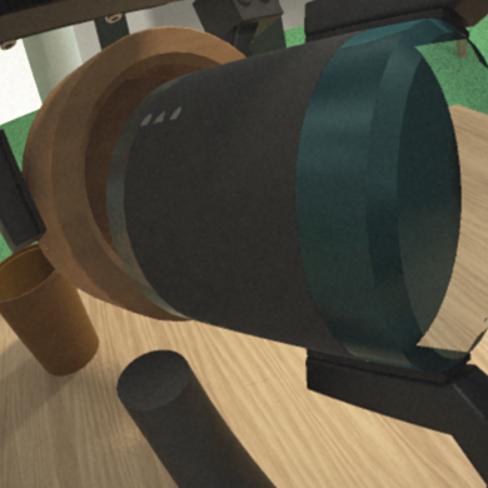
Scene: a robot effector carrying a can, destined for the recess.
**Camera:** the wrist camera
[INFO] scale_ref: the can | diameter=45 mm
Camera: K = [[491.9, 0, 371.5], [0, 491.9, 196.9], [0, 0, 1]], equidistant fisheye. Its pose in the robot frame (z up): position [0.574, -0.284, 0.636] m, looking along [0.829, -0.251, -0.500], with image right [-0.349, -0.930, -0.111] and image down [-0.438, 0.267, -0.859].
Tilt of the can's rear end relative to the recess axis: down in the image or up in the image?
Down

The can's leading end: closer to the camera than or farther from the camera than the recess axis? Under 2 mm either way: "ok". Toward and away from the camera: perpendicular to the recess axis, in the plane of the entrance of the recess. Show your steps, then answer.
Leading end at (207, 196), recess at (192, 171)
Gap along the axis ≈ 12.6 mm
Pushed straight in, it lands at (173, 198)
Its miss has a component of 20.9 px closer to the camera
Scale that way ≈ 4.01 px/mm
Offset = 20.9 / 4.01 = 5.2 mm
Answer: Closer

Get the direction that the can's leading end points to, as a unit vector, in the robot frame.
[0.73, 0.67, -0.17]

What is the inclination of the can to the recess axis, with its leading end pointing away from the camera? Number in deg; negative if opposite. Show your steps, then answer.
If it were straight, the can would be seen about 35° from end-on
It's seen about 40° from end-on
Its rear end leans 40 - 35 = 5° farther from the camera, so its leading end points closer to the camera
Answer: -5

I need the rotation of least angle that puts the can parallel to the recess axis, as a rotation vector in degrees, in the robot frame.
[-3, 2, -4]

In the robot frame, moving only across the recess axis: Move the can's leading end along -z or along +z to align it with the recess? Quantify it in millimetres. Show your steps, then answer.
Move down in the image ≈ -5.2 mm, along [-0.41, 0.18, -0.89]
Move farther from the camera ≈ 5.2 mm, along [0.50, -0.77, -0.39]
z: -5.2 × -0.89 + 5.2 × -0.39 = 2.6 mm
Answer: 2.6 mm +z

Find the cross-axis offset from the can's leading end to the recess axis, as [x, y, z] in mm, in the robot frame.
[4.8, -5.0, 2.6]

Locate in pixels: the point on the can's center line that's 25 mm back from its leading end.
(313, 196)

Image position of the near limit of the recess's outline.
(88, 179)

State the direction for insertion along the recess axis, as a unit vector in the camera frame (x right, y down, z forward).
[-0.81, 0.03, 0.59]

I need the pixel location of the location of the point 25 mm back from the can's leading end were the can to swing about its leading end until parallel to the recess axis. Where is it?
(303, 192)

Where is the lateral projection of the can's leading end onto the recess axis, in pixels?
(227, 167)
